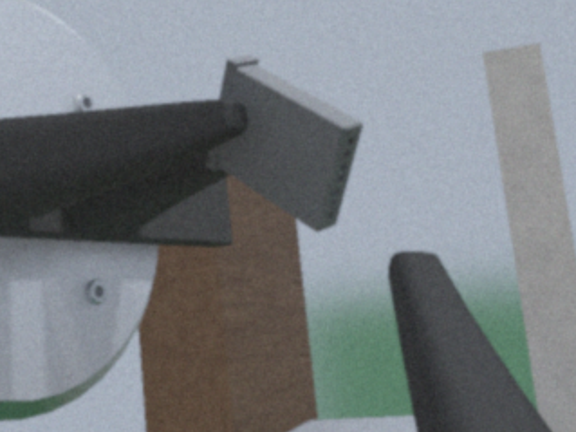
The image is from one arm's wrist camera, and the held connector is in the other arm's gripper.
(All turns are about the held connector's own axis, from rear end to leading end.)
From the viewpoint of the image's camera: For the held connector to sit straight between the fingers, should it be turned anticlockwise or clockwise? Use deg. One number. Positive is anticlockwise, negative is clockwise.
-19
